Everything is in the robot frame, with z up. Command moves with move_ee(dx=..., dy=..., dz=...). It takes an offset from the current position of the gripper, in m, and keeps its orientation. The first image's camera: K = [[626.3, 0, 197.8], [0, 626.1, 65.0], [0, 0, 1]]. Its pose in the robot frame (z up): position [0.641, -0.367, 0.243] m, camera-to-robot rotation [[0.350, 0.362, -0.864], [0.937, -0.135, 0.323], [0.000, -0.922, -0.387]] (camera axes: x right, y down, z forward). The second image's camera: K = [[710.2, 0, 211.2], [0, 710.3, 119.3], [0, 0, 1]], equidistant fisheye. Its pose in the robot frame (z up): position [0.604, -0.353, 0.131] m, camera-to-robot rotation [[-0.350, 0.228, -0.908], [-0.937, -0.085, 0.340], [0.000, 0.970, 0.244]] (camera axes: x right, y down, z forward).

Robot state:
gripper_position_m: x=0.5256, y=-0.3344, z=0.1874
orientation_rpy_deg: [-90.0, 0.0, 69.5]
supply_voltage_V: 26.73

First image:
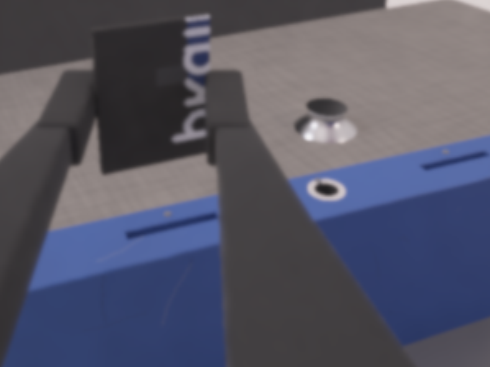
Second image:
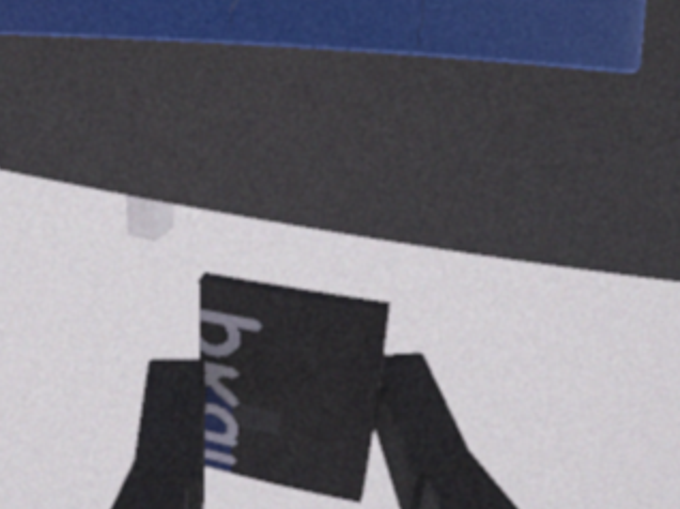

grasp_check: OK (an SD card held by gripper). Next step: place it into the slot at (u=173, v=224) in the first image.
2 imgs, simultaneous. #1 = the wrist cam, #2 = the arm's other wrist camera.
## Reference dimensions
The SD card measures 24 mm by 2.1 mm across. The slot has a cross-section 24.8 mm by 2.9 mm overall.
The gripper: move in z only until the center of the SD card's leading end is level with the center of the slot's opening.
move_ee(dx=0.0000, dy=0.0000, dz=-0.0289)
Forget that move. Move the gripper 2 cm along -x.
move_ee(dx=-0.0200, dy=0.0000, dz=0.0000)
